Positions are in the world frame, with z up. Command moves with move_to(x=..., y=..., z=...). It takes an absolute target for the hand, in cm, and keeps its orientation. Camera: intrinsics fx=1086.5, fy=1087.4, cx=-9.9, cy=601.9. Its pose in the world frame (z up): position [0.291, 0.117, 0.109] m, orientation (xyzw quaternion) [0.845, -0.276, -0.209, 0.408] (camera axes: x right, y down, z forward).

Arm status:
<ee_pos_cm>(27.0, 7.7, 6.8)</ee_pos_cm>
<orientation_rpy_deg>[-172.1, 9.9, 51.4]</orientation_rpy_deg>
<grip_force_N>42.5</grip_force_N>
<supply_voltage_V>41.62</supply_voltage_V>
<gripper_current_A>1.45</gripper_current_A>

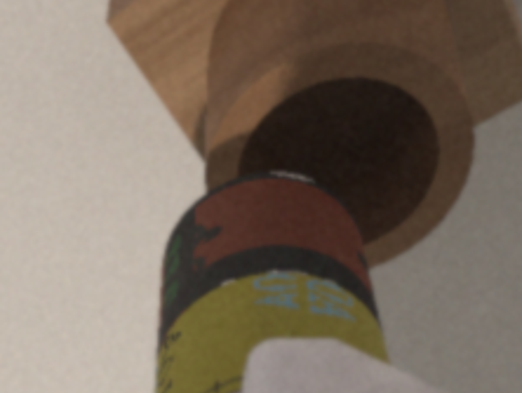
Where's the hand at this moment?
(27.0, 7.7, 6.8)
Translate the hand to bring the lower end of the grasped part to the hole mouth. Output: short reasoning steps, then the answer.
Now at (27.0, 7.7, 6.8)
Move by (0.5, -0.2, -1.0)
x: 27.0 + 0.5 = 27.5
y: 7.7 - 0.2 = 7.5
z: 6.8 - 1.0 = 5.8
Answer: move_to(x=27.5, y=7.5, z=5.8)
